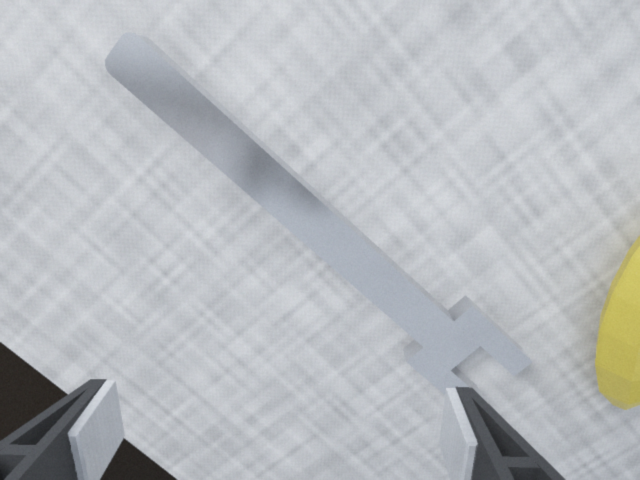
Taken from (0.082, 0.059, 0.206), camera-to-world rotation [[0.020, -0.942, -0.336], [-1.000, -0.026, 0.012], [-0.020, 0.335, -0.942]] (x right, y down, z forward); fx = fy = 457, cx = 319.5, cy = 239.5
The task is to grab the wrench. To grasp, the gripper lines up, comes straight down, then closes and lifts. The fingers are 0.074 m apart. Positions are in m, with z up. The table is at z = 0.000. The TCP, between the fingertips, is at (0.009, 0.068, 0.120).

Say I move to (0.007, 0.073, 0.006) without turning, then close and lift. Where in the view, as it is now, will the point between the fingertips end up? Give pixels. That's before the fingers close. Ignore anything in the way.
(294, 247)

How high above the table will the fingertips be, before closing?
0.006 m

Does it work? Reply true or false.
false

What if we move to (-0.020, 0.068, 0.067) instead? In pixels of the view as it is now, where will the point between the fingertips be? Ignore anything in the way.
(296, 374)
